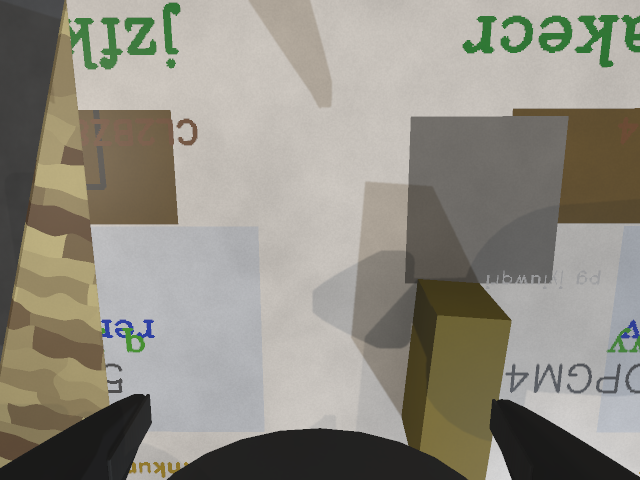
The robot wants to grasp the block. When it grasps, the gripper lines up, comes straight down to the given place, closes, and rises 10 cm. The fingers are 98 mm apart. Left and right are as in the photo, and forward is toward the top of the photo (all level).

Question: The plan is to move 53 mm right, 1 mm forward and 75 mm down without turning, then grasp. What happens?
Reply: It's held firmly, and lifts cleanly.

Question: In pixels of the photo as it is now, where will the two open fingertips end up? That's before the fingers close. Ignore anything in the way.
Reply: [330, 310] and [563, 313]

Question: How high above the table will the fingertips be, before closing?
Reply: 12 mm
